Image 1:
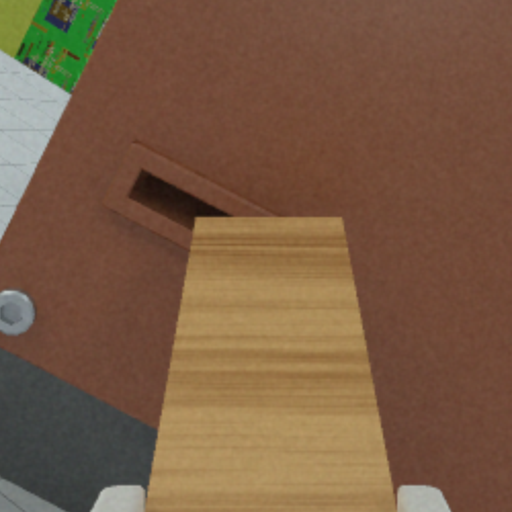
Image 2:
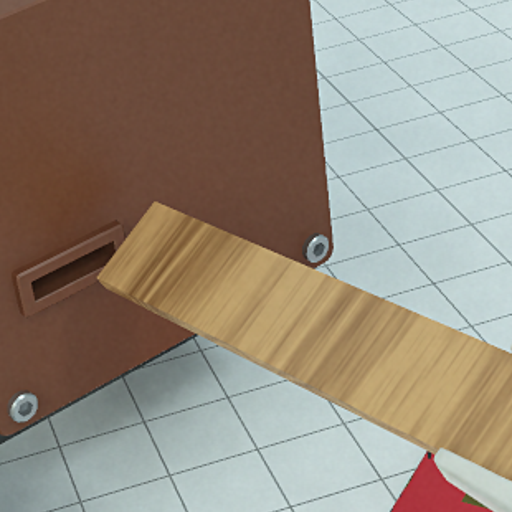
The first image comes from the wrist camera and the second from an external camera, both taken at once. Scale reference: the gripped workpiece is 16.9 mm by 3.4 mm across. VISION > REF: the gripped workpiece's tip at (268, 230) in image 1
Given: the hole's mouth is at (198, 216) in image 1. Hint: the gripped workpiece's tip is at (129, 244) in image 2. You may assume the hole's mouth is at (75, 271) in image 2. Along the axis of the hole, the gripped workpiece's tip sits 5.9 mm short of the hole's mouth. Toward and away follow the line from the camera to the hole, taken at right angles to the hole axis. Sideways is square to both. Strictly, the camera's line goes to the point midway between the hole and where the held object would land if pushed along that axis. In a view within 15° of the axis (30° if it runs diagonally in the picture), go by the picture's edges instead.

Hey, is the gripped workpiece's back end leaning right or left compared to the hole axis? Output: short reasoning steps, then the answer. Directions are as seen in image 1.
Tip at (268, 230)
50 mm back along its center line: (269, 397)
If it were straight, that would be at (209, 366)
The difference has a component of 60.4 px right
At about 11.95 px/mm, that's 60.4 / 11.95 = 5.1 mm
Its back end leans asin(5.1 / 50) = 6° that way, so its tip points left
Answer: Right
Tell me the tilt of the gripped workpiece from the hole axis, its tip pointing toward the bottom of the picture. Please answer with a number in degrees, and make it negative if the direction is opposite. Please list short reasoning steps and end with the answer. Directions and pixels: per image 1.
Tip at (268, 230)
50 mm back along its center line: (269, 397)
If it were straight, that would be at (209, 366)
The difference has a component of 29.7 px toward the bottom of the picture
At about 11.62 px/mm, that's 29.7 / 11.62 = 2.6 mm
Its back end leans asin(2.6 / 50) = 3° that way, so its tip points toward the top of the picture
Answer: -3
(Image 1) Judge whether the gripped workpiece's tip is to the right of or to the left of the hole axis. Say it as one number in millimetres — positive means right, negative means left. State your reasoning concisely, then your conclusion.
Tip at (268, 230), hole at (198, 216)
Gap along the axis ≈ 5.9 mm
Pushed straight in, it lands at (273, 219)
Its miss has a component of 75.8 px right
Scale that way ≈ 8.22 px/mm
Offset = 75.8 / 8.22 = 9.2 mm
Answer: 9.2
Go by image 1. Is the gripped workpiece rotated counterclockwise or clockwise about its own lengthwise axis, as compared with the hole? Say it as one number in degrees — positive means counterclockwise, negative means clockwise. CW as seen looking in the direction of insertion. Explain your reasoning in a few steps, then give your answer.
Across its tip, its midline runs from (196, 230) to (341, 230)
Matched to the hole, that would run from (203, 198) to (333, 261)
So it's rolled about 27° counterclockwise
Answer: 27
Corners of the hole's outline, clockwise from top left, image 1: (141, 169), (269, 236), (254, 264), (127, 197)
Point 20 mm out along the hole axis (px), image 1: (170, 257)
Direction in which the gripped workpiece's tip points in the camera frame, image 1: [0.00, -0.18, 0.98]
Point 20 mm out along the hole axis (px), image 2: (141, 316)
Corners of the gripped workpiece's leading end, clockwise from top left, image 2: (153, 200), (162, 212), (105, 287), (95, 277)
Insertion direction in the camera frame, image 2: [-0.55, -0.35, 0.76]
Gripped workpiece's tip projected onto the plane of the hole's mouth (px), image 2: (110, 232)
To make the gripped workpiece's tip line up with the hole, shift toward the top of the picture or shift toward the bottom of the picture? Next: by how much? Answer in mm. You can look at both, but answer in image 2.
9.0 mm down
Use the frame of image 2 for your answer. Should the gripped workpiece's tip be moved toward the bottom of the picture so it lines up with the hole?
Yes
